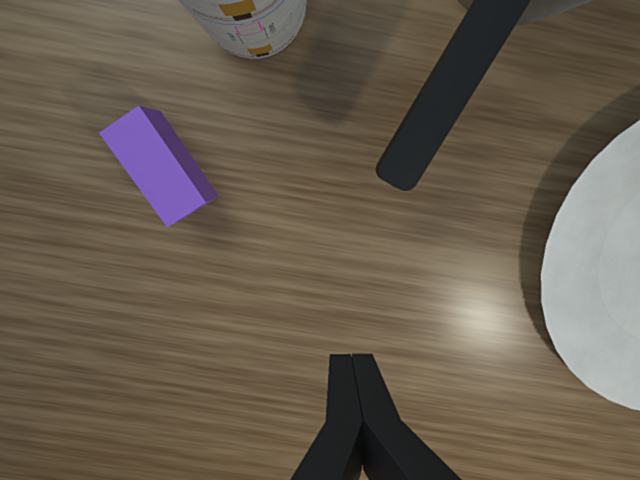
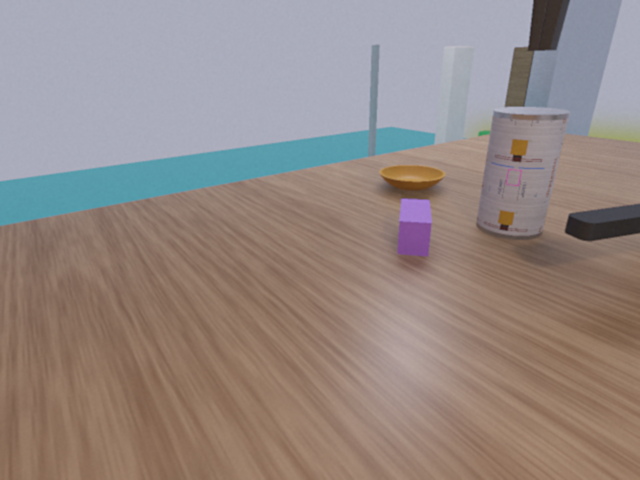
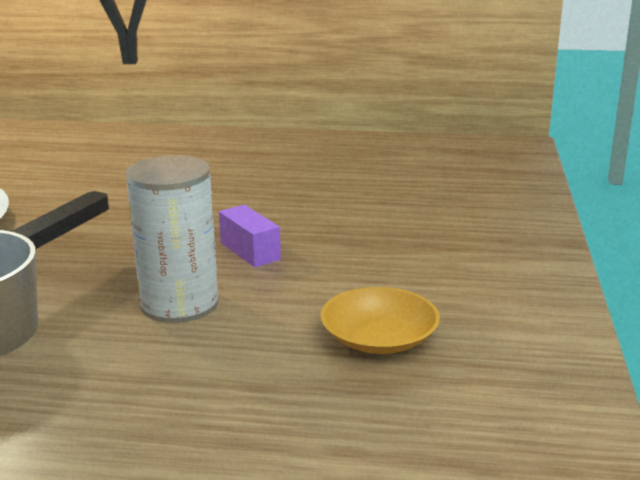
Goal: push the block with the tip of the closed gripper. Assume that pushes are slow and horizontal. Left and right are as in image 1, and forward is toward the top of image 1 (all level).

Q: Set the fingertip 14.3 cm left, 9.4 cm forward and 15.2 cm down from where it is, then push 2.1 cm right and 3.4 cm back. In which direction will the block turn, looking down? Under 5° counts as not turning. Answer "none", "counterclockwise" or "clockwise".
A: counterclockwise

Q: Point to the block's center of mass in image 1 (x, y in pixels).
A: (163, 167)
